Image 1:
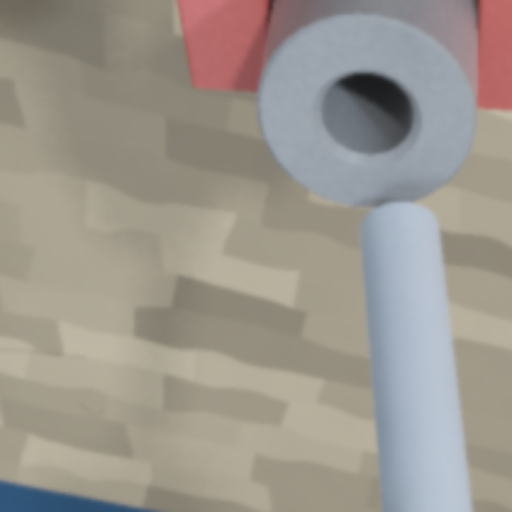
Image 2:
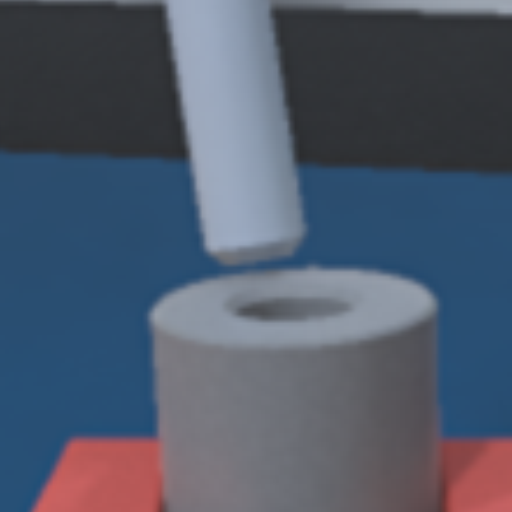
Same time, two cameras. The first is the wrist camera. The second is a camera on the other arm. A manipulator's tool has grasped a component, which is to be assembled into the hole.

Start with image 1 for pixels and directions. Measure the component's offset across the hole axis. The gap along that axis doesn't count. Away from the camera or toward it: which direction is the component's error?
Away from the camera.

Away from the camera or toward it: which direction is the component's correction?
Toward the camera.

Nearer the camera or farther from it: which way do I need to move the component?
Nearer the camera.

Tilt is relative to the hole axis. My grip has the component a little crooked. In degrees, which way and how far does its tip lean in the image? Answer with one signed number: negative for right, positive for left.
8°

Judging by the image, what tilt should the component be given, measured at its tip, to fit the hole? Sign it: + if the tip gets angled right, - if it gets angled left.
8°

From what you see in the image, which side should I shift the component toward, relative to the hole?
The left

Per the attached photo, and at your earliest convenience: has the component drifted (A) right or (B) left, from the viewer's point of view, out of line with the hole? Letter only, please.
A

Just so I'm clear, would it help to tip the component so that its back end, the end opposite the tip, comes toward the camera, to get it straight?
Yes
